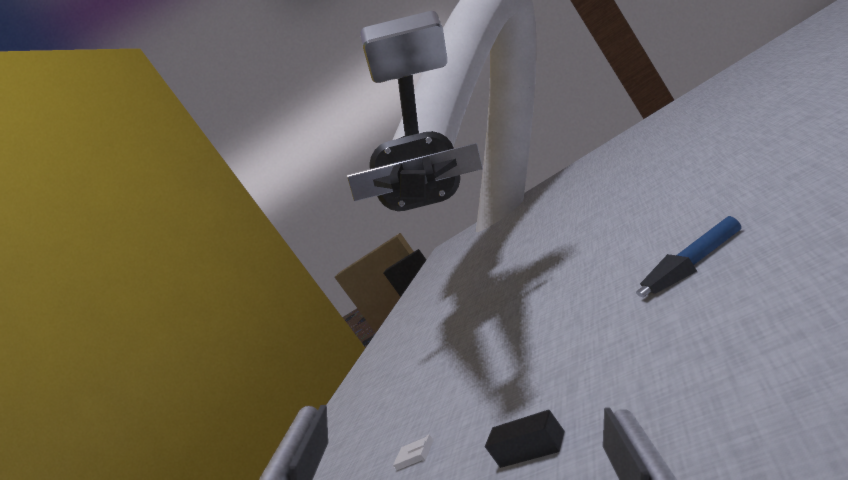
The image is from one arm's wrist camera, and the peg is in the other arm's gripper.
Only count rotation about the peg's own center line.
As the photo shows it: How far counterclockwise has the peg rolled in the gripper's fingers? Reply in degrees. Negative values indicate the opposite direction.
-15
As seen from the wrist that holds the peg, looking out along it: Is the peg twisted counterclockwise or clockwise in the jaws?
counterclockwise
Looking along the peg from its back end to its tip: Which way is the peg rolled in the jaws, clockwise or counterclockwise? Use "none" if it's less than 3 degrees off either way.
counterclockwise
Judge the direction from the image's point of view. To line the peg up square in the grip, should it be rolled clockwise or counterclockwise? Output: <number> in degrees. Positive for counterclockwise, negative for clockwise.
15
